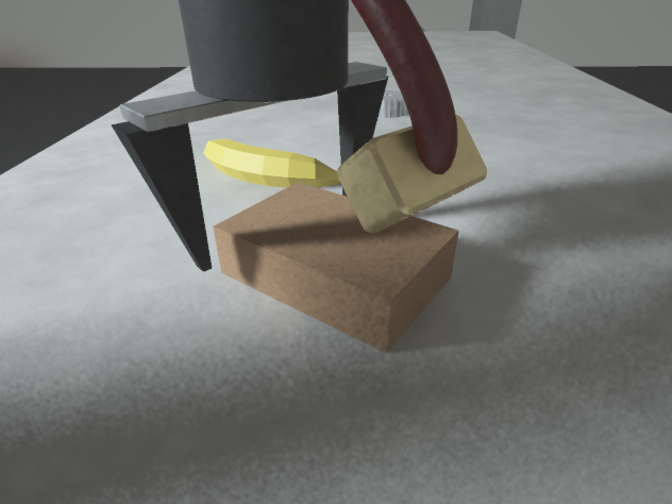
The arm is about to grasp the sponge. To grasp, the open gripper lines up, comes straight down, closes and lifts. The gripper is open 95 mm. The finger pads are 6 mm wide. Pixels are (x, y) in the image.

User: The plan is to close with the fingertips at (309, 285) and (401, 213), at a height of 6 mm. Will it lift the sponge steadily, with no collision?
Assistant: No.
